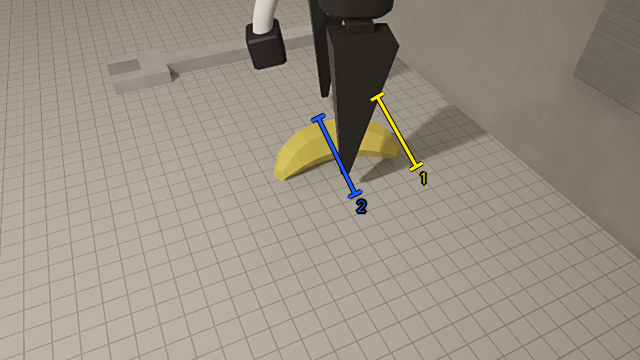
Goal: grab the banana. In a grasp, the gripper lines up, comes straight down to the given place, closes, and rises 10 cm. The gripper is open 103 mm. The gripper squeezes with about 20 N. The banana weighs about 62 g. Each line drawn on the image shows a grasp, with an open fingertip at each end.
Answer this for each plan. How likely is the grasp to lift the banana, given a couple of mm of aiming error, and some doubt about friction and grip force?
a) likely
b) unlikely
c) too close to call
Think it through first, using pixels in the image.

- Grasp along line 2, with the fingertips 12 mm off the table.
Open fingertips: (318, 117) and (355, 194)
Way in: clear.
The fingers overlap it by 17 mm from their tips.
Width at the pads: 34 mm
Once gripped, the pads press on it head-on.
Weight: about 62 g
Center of mass: (334, 143), 10 mm horizontally from the middle of where it's gripped
The pads can hold that.
Answer: a
